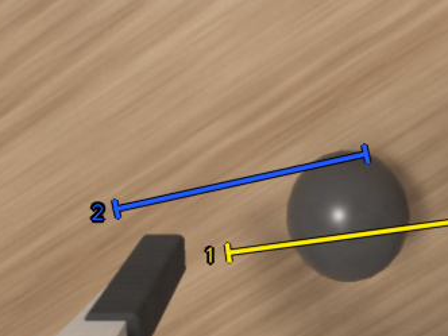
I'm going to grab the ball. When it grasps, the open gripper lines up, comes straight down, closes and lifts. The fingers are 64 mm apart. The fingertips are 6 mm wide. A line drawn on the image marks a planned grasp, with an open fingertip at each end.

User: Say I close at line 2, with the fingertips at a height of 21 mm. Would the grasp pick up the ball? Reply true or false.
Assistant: false
